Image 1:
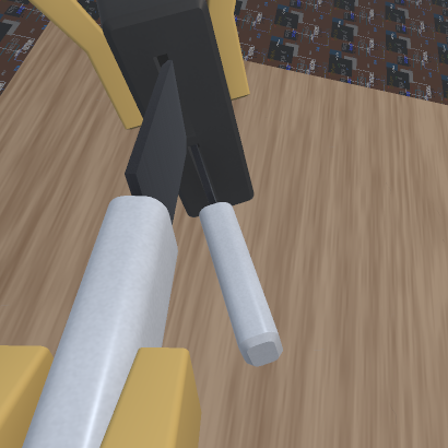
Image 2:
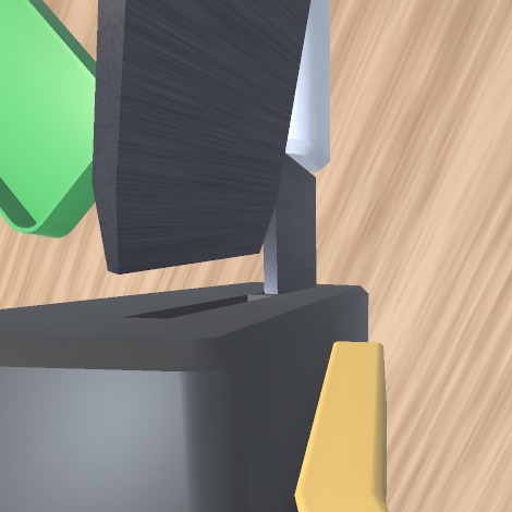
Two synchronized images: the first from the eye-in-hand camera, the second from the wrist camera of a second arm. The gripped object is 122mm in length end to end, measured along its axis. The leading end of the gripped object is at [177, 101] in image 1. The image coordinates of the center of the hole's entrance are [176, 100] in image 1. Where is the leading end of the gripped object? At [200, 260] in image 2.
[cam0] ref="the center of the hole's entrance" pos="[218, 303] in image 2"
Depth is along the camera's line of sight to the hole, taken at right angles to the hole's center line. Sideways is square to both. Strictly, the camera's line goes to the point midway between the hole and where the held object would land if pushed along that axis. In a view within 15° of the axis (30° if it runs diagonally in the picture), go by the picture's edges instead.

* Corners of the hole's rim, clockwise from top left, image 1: [152, 57], [166, 53], [195, 135], [184, 139]
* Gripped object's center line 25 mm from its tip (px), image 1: [167, 141]
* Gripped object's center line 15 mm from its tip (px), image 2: [216, 131]
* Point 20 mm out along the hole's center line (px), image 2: [211, 143]
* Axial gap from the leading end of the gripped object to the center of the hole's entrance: 6 mm
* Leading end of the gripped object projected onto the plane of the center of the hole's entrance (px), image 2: [203, 305]
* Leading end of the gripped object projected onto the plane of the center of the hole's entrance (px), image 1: [174, 91]

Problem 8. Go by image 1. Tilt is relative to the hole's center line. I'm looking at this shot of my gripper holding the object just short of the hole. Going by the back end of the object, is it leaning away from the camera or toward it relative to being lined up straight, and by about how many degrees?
Toward the camera, 9°

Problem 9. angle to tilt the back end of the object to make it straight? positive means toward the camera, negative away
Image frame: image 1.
-9°

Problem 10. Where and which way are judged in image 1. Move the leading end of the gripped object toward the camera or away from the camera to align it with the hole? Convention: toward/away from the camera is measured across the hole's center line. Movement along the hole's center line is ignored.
Away

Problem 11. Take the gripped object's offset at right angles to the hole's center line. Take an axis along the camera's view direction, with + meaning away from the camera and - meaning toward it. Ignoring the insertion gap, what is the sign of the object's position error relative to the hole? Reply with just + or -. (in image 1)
-

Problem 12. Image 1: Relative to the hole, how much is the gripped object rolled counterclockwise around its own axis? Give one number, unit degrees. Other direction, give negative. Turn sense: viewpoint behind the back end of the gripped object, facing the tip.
-9

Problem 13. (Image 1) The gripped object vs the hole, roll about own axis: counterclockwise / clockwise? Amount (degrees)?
9 deg clockwise
